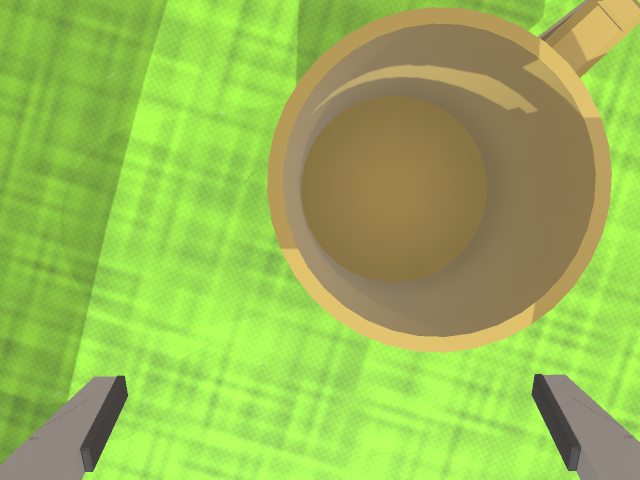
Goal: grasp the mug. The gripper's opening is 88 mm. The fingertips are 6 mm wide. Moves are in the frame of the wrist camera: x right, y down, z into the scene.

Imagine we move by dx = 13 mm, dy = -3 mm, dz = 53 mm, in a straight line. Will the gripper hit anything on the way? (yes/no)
no
